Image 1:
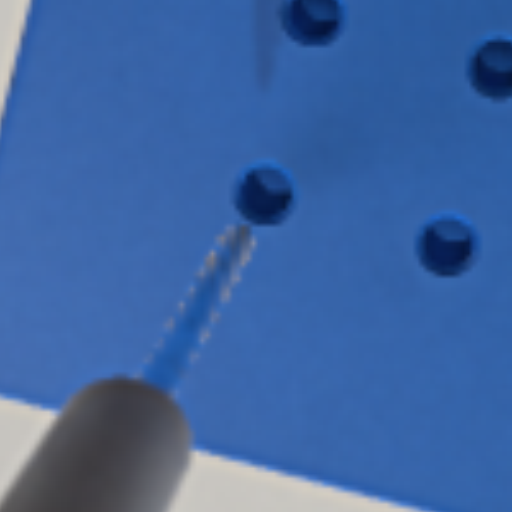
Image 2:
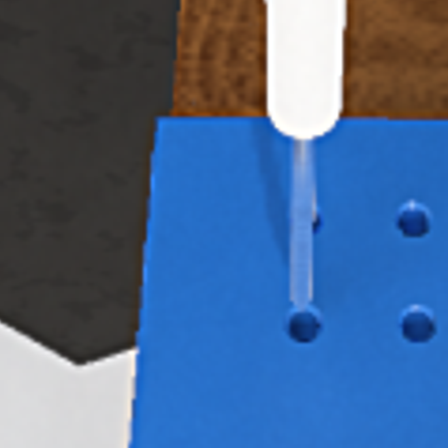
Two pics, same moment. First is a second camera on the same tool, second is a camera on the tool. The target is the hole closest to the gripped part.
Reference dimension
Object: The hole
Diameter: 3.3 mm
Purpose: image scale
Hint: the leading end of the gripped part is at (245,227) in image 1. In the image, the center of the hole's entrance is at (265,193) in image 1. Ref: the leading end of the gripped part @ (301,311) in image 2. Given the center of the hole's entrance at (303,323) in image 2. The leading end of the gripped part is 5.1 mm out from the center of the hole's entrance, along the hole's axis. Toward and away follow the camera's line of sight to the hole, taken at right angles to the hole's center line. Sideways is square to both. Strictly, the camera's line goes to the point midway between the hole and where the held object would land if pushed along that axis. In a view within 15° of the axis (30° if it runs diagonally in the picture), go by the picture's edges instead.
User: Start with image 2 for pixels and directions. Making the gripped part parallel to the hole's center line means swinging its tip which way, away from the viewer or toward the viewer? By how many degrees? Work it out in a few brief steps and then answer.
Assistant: If it were straight, the gripped part would be seen about 26° from end-on
It's seen about 26° from end-on
Its back end leans 26 - 26 = 0°
So: 0°
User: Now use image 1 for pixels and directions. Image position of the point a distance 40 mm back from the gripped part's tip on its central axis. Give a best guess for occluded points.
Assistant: (119,449)
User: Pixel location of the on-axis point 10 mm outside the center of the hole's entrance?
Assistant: (242,232)
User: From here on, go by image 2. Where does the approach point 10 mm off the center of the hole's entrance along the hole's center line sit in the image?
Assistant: (304,278)
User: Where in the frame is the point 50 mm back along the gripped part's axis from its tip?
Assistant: (305,35)
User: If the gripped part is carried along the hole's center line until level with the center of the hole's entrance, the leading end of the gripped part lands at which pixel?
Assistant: (301,333)
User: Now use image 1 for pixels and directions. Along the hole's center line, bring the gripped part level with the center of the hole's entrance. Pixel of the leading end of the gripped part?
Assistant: (257,208)
